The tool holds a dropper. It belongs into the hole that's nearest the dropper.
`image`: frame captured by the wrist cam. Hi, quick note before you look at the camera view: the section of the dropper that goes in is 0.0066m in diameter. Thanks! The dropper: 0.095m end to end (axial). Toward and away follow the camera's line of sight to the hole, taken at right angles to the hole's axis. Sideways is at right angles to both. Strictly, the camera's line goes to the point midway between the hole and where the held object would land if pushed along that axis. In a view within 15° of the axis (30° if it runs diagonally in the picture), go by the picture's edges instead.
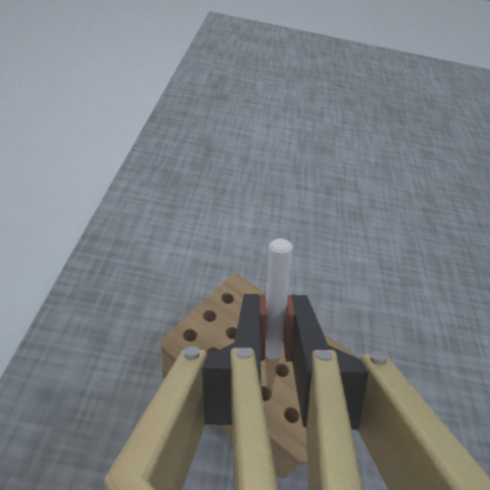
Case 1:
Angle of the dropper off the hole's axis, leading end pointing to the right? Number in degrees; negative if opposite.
13

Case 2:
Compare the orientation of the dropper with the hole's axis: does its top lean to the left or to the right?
left

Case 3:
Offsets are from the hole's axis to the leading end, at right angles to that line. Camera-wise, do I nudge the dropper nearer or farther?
farther

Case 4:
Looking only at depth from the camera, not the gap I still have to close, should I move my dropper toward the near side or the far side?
Toward the far side.

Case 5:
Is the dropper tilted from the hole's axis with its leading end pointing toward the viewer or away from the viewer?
toward

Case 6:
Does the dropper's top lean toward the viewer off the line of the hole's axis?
no
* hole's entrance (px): (264,393)
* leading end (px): (268,399)
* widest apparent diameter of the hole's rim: 16 px
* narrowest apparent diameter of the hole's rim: 14 px
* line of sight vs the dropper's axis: 32 degrees
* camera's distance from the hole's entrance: 19.7 cm
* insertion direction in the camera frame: [-0.13, 0.60, 0.79]
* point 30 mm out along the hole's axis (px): (277,368)
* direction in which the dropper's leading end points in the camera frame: [0.02, 0.75, 0.66]
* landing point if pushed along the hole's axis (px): (268,399)
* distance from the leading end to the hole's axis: 3.7 mm
